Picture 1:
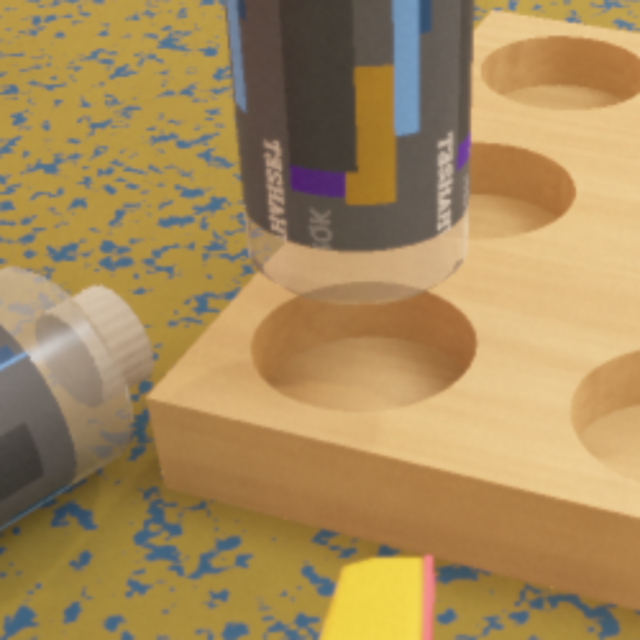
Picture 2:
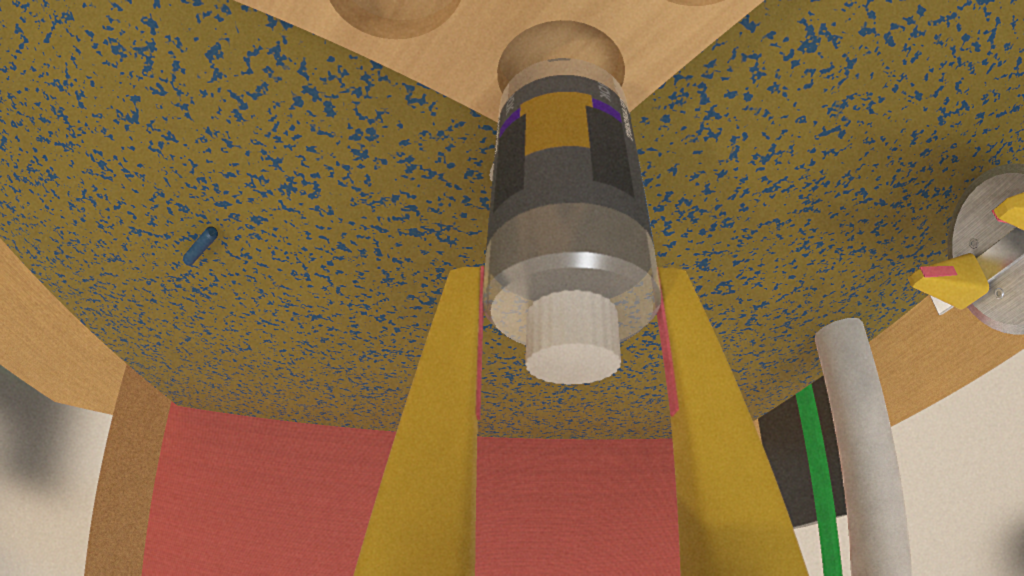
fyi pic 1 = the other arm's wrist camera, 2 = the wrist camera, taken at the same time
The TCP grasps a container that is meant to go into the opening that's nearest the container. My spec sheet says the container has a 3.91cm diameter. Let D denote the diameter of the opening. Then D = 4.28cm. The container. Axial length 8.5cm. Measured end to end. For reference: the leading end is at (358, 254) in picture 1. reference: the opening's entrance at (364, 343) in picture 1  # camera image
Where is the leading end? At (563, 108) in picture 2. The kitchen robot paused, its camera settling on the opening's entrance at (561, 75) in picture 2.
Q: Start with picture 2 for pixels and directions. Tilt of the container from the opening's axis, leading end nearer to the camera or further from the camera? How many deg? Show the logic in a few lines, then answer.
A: If it were straight, the container would be seen about 38° from end-on
It's seen about 36° from end-on
Its back end leans 38 - 36 = 2° nearer to the camera, so its leading end points further from the camera
Final answer: Further, 2°
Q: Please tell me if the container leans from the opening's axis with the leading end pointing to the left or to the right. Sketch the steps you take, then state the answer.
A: Leading end at (563, 108)
50 mm back along its center line: (569, 231)
If it were straight, that would be at (575, 236)
The difference has a component of 6.1 px to the left
At about 4.11 px/mm, that's 6.1 / 4.11 = 1.5 mm
Its back end leans asin(1.5 / 50) = 2° that way, so its leading end points to the right
Final answer: Right
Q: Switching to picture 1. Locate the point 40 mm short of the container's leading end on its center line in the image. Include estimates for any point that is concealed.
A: (351, 25)
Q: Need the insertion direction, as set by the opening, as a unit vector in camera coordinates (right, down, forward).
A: [-0.01, 0.70, 0.72]
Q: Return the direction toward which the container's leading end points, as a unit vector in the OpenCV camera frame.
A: [-0.04, 0.73, 0.69]
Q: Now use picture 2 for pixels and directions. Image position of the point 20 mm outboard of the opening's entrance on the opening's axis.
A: (565, 111)
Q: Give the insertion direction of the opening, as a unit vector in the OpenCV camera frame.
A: [0.00, -0.85, 0.53]
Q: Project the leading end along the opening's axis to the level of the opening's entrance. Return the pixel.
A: (559, 75)
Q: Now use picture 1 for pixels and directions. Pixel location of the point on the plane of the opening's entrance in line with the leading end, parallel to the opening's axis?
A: (364, 341)
